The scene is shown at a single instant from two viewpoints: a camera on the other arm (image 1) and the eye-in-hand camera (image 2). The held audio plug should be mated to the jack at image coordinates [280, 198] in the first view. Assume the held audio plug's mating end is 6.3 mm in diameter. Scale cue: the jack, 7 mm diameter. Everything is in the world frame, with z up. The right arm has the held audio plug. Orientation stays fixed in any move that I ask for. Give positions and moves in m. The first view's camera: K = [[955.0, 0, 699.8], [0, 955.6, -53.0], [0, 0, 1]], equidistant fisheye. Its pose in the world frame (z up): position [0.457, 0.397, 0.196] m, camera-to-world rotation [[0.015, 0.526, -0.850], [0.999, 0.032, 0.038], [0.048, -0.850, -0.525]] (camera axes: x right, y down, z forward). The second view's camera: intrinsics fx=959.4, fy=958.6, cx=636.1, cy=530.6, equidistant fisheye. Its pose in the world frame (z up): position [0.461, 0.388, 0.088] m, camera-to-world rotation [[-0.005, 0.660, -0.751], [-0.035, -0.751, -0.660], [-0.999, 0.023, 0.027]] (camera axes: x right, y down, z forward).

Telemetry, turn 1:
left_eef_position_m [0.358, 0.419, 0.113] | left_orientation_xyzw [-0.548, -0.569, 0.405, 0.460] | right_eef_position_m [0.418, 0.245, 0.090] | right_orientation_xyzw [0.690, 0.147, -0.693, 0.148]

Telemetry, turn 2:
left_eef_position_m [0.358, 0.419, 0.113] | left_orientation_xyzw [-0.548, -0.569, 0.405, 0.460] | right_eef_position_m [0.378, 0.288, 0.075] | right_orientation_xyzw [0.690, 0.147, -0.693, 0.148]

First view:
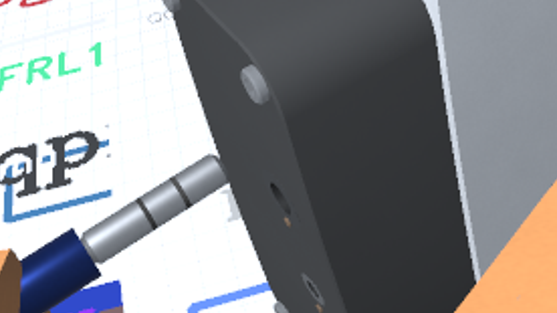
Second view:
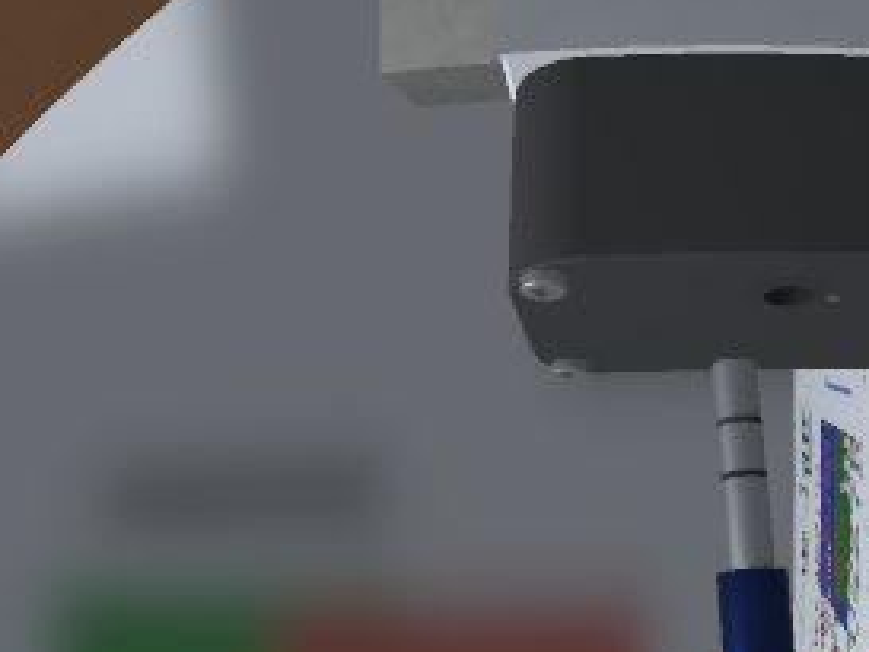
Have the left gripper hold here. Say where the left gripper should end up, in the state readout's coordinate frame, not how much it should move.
[0.358, 0.419, 0.113]
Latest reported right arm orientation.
[0.690, 0.147, -0.693, 0.148]
